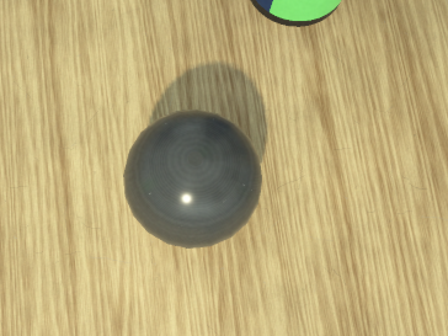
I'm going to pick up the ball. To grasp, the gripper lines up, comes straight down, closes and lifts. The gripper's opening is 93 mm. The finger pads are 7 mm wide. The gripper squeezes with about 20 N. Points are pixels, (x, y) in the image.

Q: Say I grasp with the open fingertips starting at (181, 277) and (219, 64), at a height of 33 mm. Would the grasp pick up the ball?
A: Yes.
